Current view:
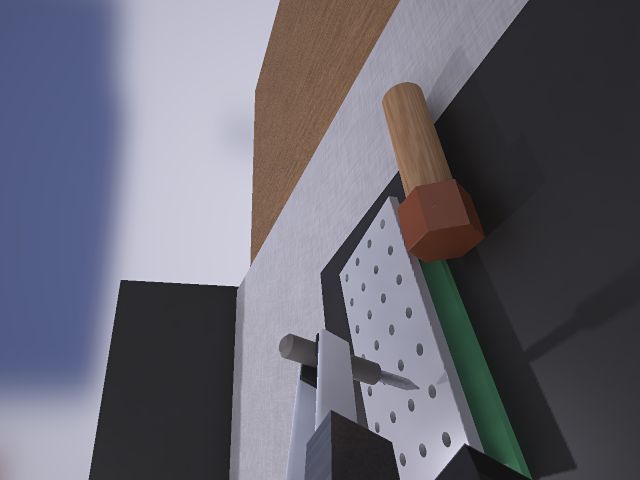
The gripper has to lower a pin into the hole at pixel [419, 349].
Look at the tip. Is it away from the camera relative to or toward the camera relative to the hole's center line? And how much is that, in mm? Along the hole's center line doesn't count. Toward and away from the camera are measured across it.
6 mm toward
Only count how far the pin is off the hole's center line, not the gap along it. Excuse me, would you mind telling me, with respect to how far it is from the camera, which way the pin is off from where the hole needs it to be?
Too near the camera
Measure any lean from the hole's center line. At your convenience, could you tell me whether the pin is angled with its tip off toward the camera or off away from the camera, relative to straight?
Away
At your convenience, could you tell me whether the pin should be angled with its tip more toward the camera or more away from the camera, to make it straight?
Toward
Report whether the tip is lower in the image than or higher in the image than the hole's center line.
Lower
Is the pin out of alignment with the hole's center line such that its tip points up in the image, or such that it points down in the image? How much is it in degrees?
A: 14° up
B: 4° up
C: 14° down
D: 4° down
C
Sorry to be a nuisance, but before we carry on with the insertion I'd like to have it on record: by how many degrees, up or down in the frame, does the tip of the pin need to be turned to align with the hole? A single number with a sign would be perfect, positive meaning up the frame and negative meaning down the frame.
+14°
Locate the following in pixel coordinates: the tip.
(418, 388)
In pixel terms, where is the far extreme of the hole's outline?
(416, 349)
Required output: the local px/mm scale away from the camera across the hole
1.0
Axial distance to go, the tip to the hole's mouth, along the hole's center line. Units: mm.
6 mm
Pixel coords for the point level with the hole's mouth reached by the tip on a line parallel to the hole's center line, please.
(429, 388)
